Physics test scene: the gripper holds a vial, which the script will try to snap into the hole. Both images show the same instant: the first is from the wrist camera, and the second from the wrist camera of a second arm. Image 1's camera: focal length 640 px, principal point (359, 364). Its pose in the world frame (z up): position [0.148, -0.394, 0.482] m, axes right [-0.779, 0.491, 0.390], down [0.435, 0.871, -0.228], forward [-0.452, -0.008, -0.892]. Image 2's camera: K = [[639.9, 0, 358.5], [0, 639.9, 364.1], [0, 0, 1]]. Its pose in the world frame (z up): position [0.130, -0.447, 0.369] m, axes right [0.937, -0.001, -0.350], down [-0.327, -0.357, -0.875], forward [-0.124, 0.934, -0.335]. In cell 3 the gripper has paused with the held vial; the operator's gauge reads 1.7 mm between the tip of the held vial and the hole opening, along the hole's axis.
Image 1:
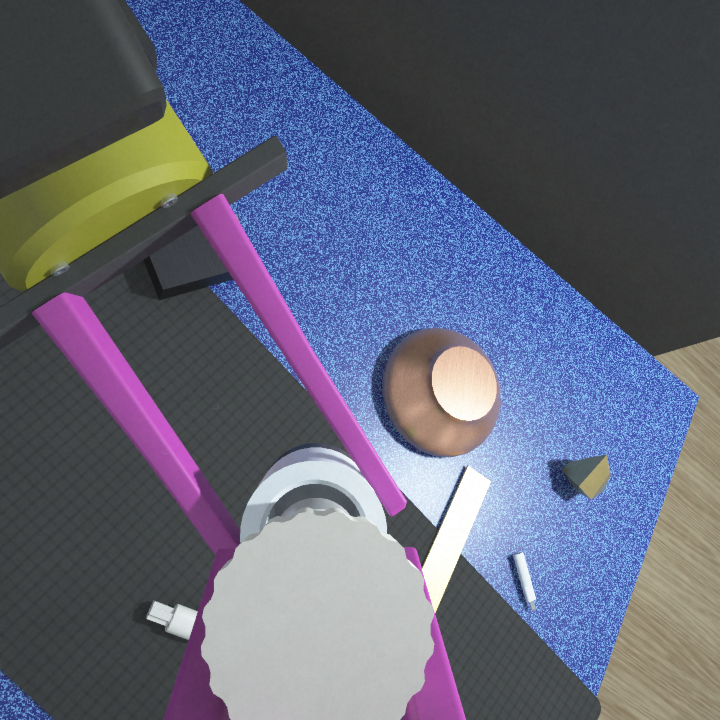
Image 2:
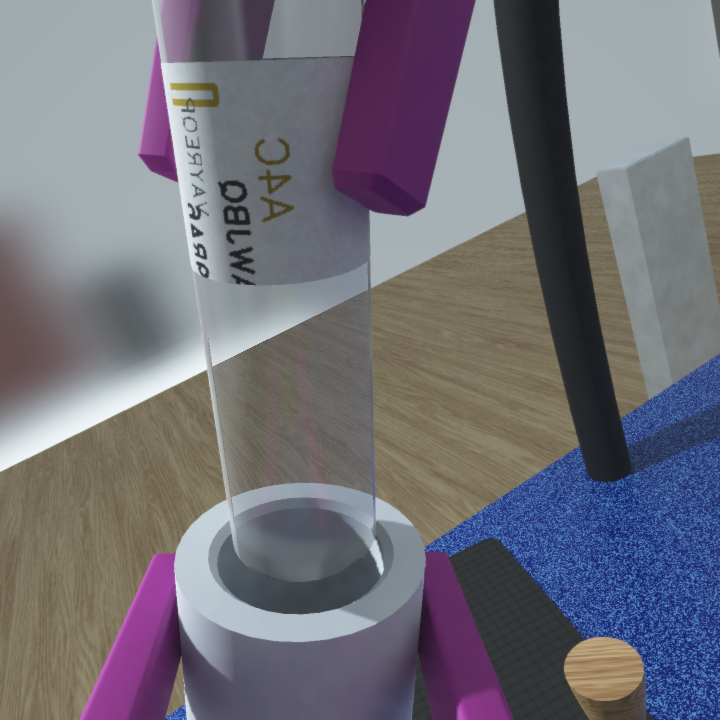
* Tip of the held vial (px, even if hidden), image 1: (315, 541)
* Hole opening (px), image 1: (314, 534)
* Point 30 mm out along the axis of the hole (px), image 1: (313, 564)
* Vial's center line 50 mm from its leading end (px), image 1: (316, 572)
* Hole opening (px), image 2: (302, 548)
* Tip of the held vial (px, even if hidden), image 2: (305, 533)
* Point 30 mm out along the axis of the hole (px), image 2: (302, 375)
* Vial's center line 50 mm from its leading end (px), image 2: (279, 229)
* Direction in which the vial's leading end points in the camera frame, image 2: [0.03, 0.90, 0.44]
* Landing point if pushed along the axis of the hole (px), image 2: (305, 542)
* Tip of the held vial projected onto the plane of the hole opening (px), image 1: (315, 539)
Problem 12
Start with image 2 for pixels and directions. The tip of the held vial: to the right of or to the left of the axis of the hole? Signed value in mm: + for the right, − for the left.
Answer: 0.5
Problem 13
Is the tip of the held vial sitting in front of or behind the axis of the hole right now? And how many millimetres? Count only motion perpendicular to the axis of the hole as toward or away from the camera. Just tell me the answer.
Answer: Behind, 1.4 mm
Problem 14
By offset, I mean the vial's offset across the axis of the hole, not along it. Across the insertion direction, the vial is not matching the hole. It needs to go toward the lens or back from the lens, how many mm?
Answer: Toward the lens, 1.4 mm.
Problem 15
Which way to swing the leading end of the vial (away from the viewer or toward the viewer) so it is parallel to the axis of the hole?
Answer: Toward
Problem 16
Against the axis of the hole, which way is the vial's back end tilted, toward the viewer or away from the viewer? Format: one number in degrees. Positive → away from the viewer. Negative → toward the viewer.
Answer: -4.9
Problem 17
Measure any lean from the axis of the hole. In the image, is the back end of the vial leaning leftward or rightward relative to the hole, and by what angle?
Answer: Leftward, 4.1°
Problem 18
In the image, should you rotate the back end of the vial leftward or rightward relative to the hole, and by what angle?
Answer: Rightward, 4.1°
